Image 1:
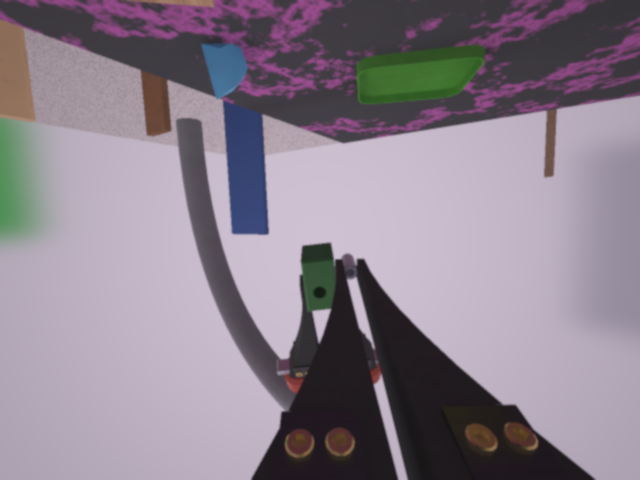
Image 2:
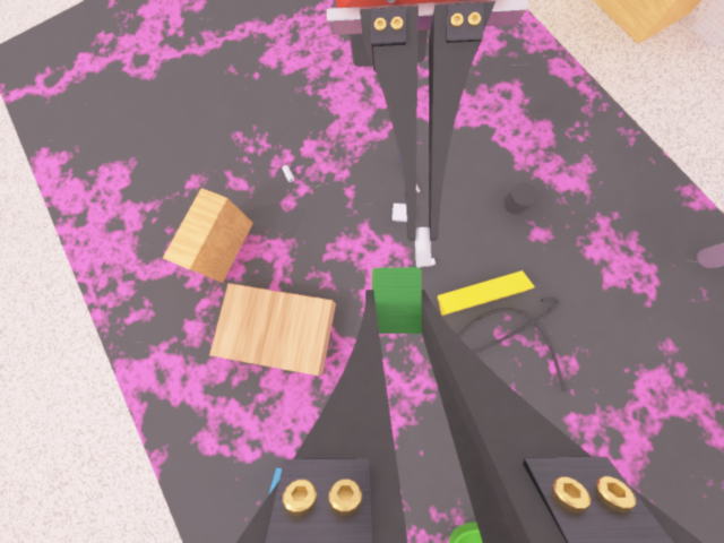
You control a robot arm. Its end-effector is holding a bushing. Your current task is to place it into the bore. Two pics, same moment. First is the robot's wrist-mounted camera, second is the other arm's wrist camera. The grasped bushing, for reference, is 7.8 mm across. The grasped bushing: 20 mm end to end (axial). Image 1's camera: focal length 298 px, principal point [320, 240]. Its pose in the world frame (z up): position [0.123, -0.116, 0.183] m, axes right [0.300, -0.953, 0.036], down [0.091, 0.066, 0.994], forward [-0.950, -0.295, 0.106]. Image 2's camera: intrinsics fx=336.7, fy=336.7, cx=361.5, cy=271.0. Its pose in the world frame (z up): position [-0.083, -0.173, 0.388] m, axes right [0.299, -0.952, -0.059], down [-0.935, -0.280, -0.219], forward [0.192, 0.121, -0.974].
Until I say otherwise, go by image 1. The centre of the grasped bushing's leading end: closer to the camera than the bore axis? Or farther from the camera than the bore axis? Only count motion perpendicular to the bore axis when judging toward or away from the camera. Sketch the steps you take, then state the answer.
Image 1: tip at [347, 259], bore at [319, 292]
Image 2: tip at [423, 266], bore at [392, 267]
Let g be the gap along the axis, d the offset away from image 1's camera, and s the offset to the right in image 1
s ≈ 19.3 mm
In image 1 it looks -18.1 mm out along the axis: 0.49 g + 0.87 d - 0.09 s = -18.1
In image 2 it looks 0.9 mm out along the axis: 1.0 g + 0.01 d = 0.9
Solving: g = 1.1 mm, d = -19.4 mm
Answer: closer

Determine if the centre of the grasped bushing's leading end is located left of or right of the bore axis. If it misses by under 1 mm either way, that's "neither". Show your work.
Tip at [347, 259], bore at [319, 292]
Gap along the axis ≈ 1.0 mm
Pushed straight in, it lands at [347, 259]
Its miss has a component of 32.2 px right
Scale that way ≈ 1.67 px/mm
Offset = 32.2 / 1.67 = 19.3 mm
Answer: right

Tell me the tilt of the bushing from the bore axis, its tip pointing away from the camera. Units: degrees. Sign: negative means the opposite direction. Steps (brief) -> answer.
If it were straight, the bushing would be seen about 24° from end-on
It's seen about 20° from end-on
Its rear end leans 24 - 20 = 4° closer to the camera, so its tip points farther from the camera
Answer: 4
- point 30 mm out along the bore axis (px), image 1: [321, 321]
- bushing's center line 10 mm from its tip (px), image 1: [348, 266]
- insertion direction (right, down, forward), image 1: [-0.02, -0.33, 0.95]
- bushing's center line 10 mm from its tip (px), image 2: [422, 247]
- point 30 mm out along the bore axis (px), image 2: [393, 203]
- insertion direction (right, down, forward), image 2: [0.00, 1.00, 0.01]
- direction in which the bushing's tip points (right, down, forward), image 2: [0.03, 1.00, -0.05]
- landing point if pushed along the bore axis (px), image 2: [423, 267]
